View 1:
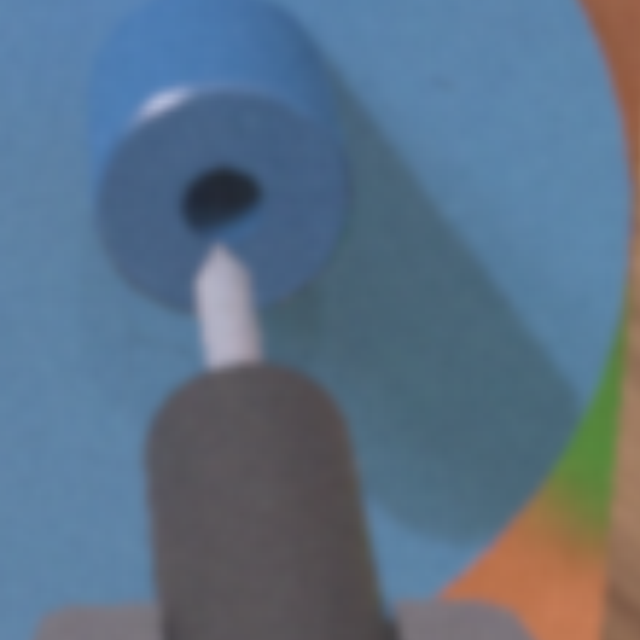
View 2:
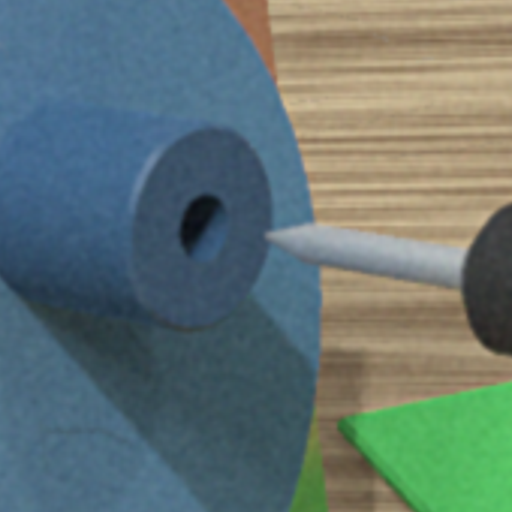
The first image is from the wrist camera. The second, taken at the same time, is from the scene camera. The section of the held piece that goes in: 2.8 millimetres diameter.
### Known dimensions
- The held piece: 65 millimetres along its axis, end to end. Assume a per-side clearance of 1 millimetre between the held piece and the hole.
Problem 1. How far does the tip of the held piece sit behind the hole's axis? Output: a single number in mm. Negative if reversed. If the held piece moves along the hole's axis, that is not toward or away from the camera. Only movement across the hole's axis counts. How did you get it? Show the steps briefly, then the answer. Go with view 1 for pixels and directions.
View 1: tip at (219, 250), hole at (223, 205)
View 2: tip at (266, 236), hole at (203, 228)
Let g be the gap along the axis, d the offset away from view 1's camera, and s the offset to the right in view 1
s ≈ -0.6 mm
In view 1 it looks 2.4 mm out along the axis: 0.44 g + 0.9 d = 2.4
In view 2 it looks 4.4 mm out along the axis: 0.72 g + 0.37 d + 0.58 s = 4.4
Solving: g = 7.0 mm, d = -0.7 mm
So: -0.7
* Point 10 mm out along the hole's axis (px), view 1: (234, 284)
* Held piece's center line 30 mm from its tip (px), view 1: (259, 539)
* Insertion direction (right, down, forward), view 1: [0.00, -0.48, 0.88]
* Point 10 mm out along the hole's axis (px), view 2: (307, 246)
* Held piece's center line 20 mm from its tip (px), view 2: (489, 274)
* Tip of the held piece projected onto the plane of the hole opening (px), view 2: (196, 224)
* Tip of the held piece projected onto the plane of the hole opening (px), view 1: (212, 197)
